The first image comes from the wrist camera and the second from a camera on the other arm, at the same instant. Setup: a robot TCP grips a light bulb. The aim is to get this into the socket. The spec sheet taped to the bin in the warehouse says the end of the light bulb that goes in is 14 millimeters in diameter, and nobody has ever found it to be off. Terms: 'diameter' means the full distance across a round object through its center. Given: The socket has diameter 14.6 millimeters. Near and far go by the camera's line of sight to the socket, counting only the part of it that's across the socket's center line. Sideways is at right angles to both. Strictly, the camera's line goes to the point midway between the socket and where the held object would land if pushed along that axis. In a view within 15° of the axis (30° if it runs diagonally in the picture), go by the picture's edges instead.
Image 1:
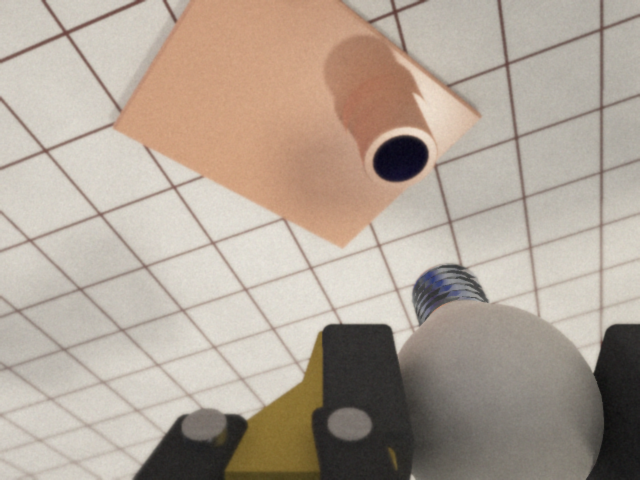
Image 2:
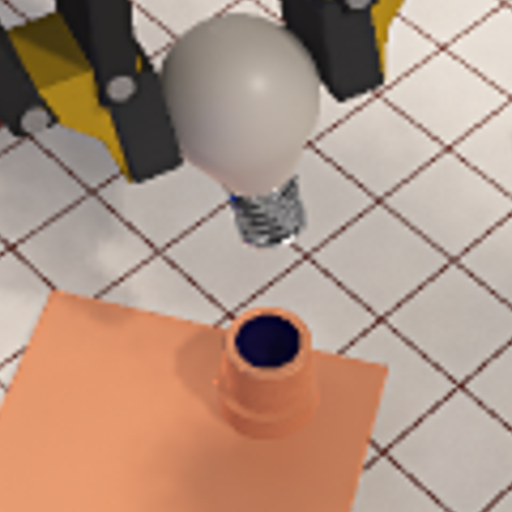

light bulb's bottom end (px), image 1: x=445, y=291
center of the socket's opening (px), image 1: x=400, y=159
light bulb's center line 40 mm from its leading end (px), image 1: x=505, y=450
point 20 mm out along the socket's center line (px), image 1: x=419, y=209
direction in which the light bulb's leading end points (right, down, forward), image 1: [0.00, -0.45, 0.89]
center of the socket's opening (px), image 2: x=268, y=341
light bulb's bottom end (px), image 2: x=272, y=227
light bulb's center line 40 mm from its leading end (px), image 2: x=228, y=59
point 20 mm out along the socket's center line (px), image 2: x=268, y=288
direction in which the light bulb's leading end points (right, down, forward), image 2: [0.17, 0.74, 0.65]
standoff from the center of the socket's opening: 0.043 m
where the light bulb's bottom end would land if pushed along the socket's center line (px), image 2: x=271, y=348
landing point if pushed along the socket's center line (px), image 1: x=399, y=165
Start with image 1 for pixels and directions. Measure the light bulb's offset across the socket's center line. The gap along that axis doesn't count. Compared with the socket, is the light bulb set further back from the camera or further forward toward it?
Further back
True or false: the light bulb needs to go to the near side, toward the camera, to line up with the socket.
True
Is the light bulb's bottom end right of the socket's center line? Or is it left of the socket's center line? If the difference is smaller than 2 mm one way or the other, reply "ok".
ok
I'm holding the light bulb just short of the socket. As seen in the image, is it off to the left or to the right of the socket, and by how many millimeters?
To the left, 1 mm
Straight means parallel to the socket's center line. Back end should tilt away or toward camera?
away
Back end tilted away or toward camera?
toward
